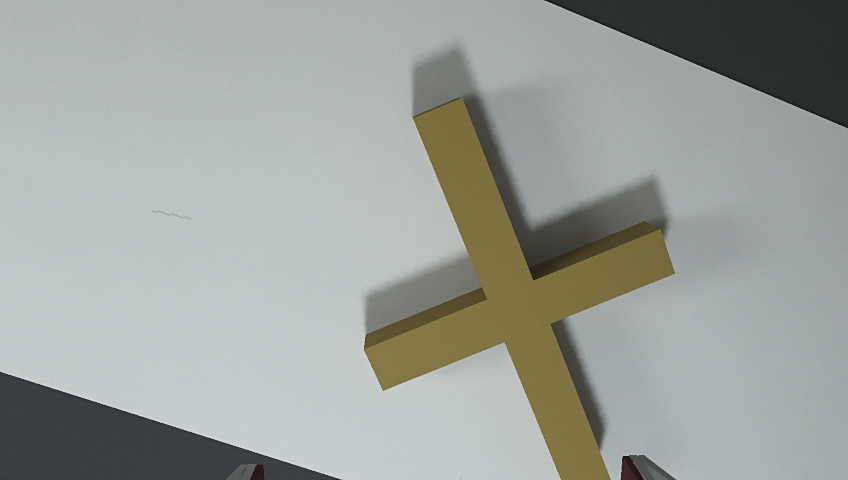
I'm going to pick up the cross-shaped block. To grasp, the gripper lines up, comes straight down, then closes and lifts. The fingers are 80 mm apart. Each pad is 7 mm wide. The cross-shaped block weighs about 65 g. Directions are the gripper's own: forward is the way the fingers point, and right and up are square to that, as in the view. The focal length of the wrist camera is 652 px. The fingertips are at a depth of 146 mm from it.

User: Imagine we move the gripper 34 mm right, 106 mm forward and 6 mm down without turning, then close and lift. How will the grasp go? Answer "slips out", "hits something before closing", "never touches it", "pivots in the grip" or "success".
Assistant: hits something before closing

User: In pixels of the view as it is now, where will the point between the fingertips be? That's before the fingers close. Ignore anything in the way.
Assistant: (513, 330)

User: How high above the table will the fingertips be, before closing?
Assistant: 7 mm
